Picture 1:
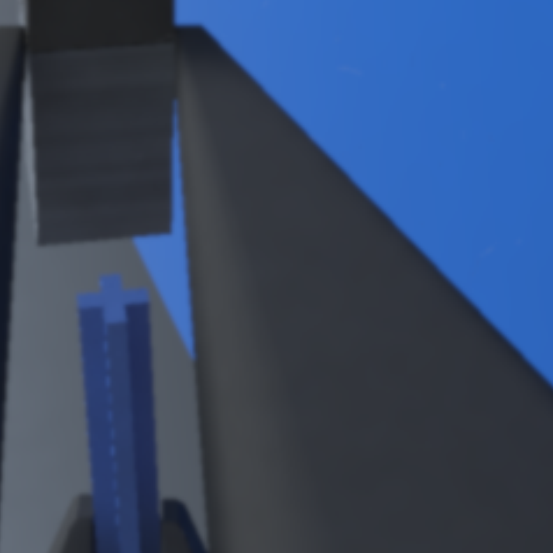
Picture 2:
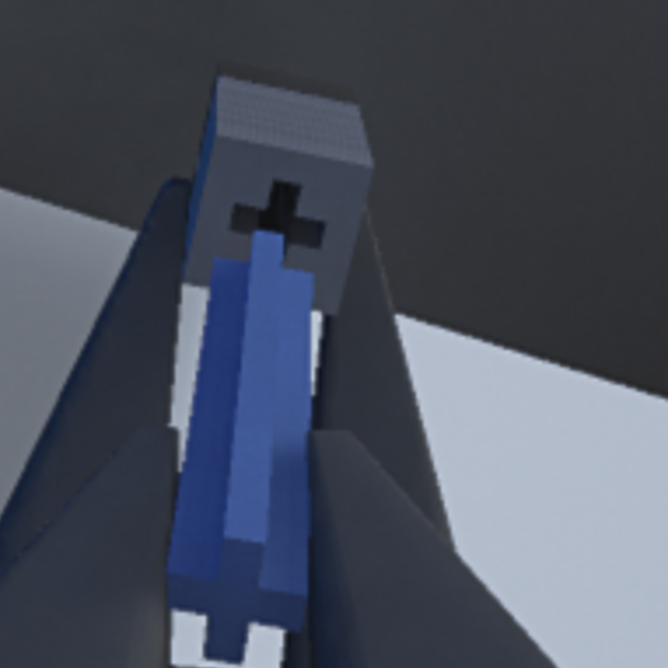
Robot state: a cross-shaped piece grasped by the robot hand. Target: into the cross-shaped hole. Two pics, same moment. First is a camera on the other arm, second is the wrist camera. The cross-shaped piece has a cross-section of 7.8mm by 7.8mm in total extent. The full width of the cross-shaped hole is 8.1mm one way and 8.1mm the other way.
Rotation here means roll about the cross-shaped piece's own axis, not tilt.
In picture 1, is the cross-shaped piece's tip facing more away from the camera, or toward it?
toward

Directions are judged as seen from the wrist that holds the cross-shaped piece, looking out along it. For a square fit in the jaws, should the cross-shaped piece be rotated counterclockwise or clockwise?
counterclockwise

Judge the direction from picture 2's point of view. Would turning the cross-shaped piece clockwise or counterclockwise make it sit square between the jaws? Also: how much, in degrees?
9° counterclockwise

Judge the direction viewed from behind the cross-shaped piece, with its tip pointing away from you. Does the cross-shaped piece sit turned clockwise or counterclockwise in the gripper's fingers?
clockwise

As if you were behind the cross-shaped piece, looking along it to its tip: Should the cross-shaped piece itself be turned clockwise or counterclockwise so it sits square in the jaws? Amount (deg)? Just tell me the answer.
9° counterclockwise
